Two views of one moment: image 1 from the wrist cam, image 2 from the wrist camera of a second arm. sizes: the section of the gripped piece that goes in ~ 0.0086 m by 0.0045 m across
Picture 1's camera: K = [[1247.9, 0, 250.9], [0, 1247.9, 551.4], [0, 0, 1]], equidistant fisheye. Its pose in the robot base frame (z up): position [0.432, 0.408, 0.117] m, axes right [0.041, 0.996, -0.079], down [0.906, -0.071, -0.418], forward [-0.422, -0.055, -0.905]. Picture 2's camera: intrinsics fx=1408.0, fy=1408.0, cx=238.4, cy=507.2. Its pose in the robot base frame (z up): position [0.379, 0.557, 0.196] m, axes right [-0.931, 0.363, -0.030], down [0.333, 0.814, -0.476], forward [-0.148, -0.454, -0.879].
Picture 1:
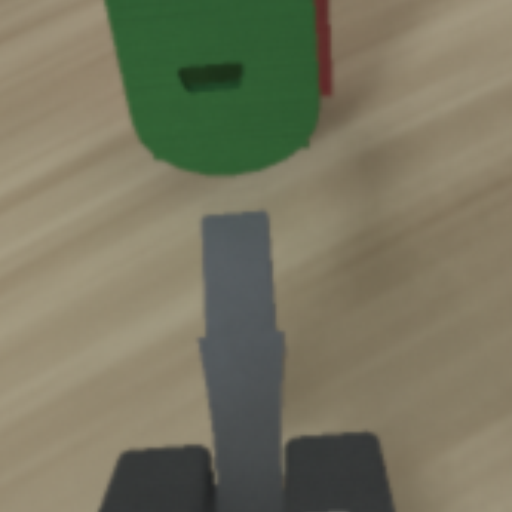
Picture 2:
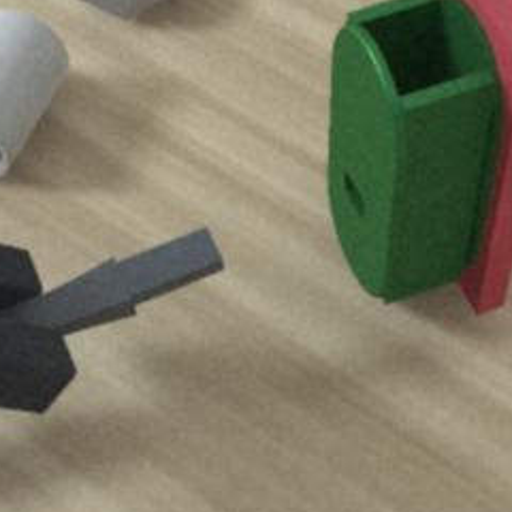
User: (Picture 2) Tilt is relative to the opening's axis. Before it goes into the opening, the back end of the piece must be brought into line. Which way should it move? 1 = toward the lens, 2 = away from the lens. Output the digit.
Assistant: 1

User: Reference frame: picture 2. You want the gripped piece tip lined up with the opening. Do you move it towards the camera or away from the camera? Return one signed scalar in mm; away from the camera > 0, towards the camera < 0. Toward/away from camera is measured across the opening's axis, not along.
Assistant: 2.3

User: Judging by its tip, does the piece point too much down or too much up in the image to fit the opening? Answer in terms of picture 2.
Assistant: up

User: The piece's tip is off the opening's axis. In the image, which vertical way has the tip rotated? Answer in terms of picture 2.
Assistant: Up
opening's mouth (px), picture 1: (212, 78)
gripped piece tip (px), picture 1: (235, 222)
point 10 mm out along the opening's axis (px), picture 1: (213, 127)
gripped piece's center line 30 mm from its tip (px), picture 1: (247, 435)
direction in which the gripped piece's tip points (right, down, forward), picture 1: [-0.05, -0.94, 0.32]
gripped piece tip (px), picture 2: (216, 249)
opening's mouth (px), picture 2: (354, 196)
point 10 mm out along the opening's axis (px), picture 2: (304, 212)
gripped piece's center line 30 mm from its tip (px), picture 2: (63, 311)
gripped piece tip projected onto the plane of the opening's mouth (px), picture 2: (360, 202)
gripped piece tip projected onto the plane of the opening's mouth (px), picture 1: (229, 71)
